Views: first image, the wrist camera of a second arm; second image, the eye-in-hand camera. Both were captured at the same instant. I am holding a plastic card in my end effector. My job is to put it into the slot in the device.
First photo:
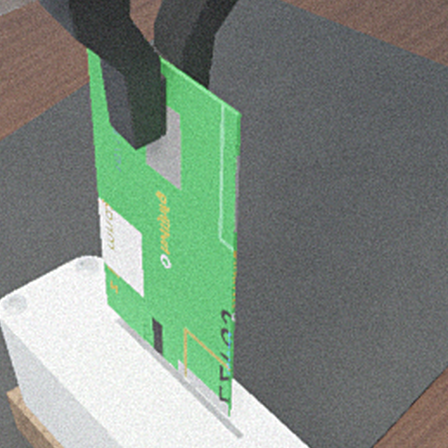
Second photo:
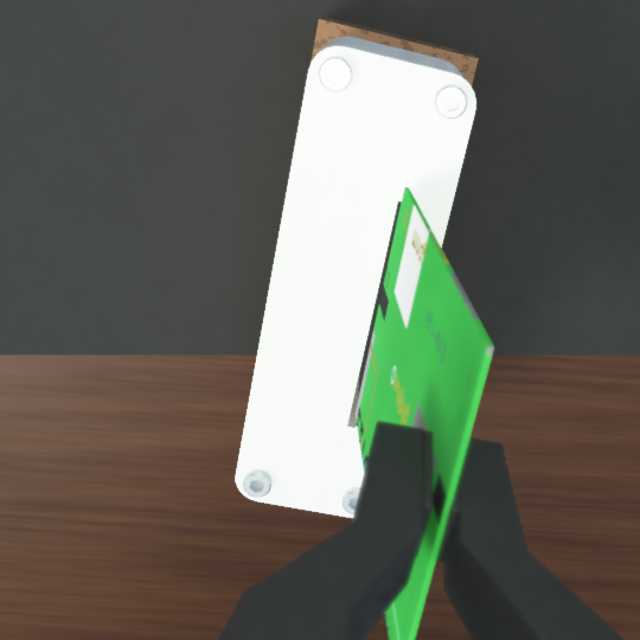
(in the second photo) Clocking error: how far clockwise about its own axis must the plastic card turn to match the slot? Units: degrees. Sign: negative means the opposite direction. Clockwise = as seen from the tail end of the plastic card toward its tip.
0
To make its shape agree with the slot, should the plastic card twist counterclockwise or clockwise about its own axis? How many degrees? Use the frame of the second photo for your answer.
0 degrees
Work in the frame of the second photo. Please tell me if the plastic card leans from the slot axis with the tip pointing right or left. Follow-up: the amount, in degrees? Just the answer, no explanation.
6 degrees left
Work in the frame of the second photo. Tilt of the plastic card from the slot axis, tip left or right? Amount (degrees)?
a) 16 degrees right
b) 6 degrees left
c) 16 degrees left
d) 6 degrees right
b
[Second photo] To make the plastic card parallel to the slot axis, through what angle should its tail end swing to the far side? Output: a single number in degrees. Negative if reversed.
-1
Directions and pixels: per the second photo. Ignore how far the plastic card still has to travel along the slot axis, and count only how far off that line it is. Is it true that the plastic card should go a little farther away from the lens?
Yes
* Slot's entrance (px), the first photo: (176, 375)
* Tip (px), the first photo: (166, 358)
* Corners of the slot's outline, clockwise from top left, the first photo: (115, 321), (121, 317), (244, 434), (237, 439)
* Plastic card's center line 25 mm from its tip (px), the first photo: (164, 284)
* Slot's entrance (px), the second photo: (375, 320)
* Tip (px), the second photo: (380, 305)
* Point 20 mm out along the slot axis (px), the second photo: (374, 354)
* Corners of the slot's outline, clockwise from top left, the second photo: (397, 201), (407, 204), (356, 427), (347, 425)
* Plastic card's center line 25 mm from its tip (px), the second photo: (392, 350)
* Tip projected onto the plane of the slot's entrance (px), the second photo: (380, 301)
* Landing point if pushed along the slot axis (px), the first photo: (167, 365)
